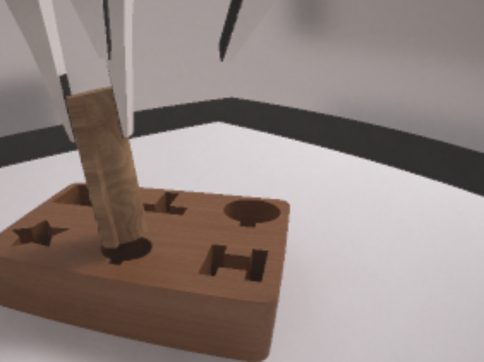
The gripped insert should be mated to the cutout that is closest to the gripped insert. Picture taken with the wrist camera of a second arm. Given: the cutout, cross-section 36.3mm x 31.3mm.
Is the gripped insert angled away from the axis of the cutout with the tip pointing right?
yes

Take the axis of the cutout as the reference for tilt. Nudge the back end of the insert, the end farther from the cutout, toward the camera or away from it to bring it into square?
Toward the camera

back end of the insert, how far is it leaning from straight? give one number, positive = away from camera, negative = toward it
+3°

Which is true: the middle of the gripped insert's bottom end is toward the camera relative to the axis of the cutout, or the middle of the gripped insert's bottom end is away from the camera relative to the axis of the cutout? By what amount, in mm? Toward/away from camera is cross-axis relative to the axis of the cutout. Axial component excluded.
Hard to tell from this view: somewhere between 4 mm away and 14 mm away. I'd look again from closer, or from another side.

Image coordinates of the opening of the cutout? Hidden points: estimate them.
(126, 247)

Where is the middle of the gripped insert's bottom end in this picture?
(123, 232)

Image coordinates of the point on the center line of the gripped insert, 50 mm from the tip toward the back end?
(106, 157)

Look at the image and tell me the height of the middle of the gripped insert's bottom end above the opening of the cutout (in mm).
6 mm

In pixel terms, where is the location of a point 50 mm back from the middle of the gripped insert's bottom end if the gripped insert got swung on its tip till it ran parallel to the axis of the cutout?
(117, 157)

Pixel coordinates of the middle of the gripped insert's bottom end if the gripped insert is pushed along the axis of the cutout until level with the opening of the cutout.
(124, 241)
